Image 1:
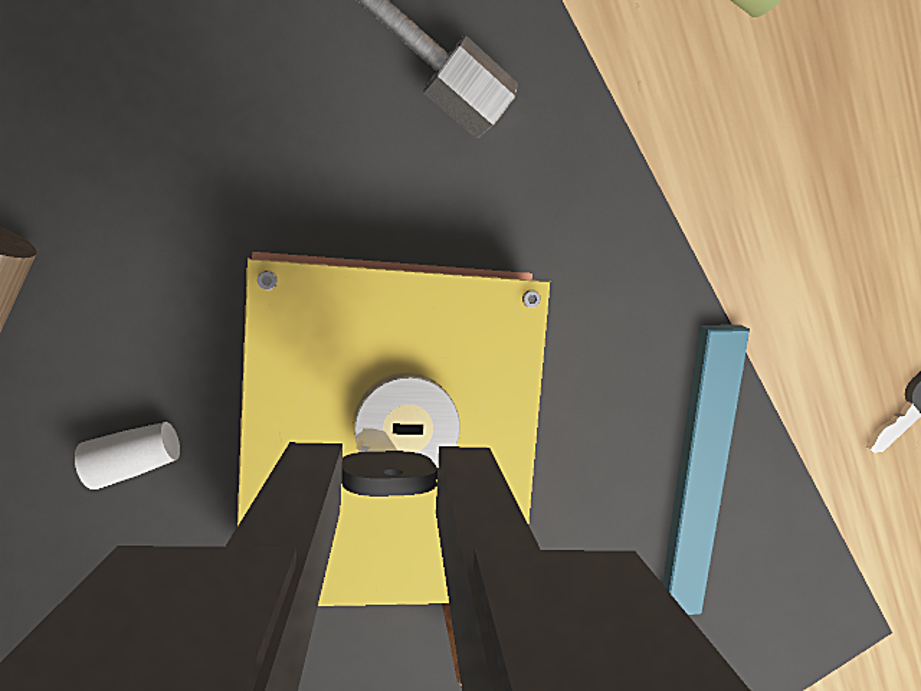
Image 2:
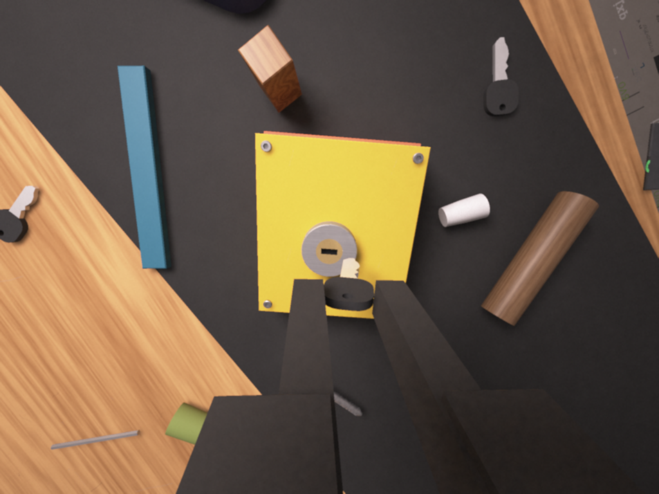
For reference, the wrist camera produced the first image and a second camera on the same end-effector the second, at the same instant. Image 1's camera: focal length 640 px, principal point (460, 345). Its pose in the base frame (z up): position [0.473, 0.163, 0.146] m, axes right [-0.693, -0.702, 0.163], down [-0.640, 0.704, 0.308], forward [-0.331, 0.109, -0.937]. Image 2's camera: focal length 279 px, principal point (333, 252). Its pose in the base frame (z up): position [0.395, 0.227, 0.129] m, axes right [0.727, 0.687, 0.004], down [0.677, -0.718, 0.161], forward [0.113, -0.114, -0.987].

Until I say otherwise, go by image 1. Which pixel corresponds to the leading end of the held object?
(367, 433)

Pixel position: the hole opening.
(408, 429)

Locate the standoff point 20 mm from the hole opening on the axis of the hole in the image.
(416, 449)

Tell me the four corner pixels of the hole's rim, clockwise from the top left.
(392, 423), (423, 424), (423, 435), (392, 434)

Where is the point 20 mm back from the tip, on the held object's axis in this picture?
(378, 454)

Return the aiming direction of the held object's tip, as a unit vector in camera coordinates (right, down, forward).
[-0.27, -0.11, 0.96]

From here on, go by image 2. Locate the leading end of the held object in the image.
(351, 260)

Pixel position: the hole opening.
(329, 251)

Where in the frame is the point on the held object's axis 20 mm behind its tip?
(349, 277)

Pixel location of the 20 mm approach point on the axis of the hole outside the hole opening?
(328, 266)

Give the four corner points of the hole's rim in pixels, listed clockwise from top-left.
(321, 248), (337, 249), (337, 255), (320, 253)

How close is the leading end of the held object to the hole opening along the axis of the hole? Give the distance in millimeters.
8.7 mm

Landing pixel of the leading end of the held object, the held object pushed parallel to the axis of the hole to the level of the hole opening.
(350, 254)

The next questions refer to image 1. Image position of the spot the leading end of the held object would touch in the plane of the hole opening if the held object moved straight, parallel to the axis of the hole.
(366, 425)

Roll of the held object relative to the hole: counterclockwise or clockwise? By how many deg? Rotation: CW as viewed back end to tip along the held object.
1 degree counterclockwise

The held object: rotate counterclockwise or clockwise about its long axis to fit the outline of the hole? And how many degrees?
1 degree clockwise

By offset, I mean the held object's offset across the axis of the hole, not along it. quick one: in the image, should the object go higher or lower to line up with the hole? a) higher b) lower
b

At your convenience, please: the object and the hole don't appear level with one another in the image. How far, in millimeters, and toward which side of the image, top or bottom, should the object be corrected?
Toward the bottom, 1.6 mm

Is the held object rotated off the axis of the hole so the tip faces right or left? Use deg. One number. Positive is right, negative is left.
-5

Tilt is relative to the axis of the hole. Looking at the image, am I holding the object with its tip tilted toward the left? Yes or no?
Yes

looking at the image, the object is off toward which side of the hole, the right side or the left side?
the left side

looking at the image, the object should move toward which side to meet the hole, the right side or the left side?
the right side

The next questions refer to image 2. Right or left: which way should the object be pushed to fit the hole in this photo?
It should be pushed to the left.

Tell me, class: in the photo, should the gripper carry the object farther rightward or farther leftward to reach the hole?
It should carry it farther leftward.
